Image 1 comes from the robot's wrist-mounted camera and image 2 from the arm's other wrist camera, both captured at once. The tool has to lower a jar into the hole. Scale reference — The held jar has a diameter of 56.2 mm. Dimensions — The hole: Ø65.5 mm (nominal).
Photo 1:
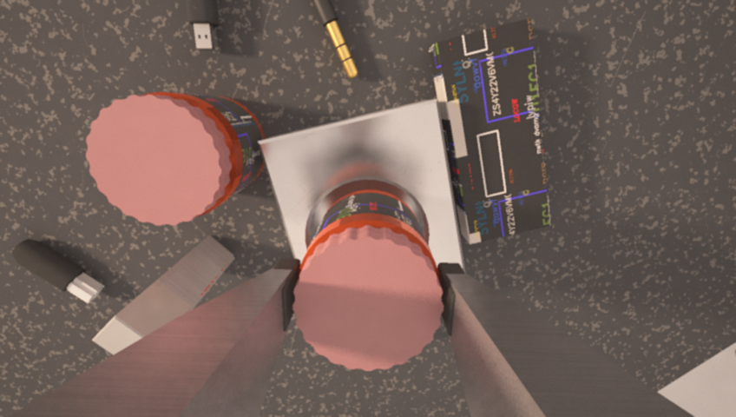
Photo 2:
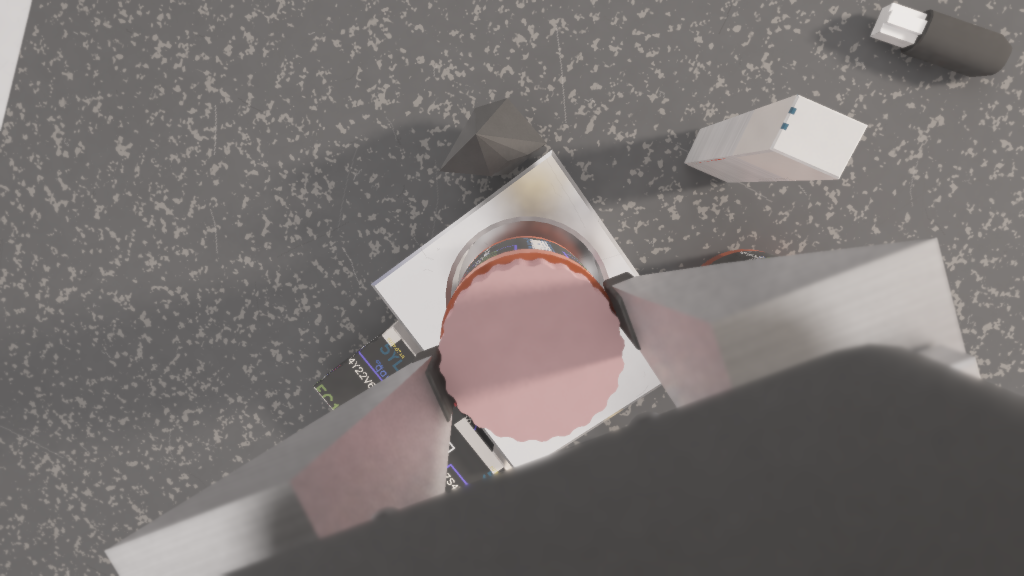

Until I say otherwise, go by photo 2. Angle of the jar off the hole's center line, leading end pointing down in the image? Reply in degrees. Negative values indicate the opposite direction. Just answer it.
-0.3

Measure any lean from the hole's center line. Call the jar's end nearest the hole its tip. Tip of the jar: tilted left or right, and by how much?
Left by 2.4°

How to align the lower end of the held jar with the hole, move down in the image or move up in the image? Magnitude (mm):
Up, 0.9 mm

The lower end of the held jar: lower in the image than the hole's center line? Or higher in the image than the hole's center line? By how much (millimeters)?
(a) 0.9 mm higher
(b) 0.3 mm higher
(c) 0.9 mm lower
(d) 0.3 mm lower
c
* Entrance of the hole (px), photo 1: [367, 237]
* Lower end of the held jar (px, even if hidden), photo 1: [369, 239]
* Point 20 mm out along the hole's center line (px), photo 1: [368, 252]
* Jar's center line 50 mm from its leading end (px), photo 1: [368, 282]
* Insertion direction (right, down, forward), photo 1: [-0.02, -0.29, 0.96]
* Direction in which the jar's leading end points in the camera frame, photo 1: [0.01, -0.27, 0.96]
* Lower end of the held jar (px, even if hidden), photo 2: [525, 303]
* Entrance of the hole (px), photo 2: [527, 299]
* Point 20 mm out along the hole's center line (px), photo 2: [527, 310]
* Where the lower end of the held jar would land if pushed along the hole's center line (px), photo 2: [525, 301]
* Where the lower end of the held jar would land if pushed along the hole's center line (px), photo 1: [369, 237]

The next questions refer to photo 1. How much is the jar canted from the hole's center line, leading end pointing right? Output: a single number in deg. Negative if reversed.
2.0

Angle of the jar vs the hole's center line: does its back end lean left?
Yes
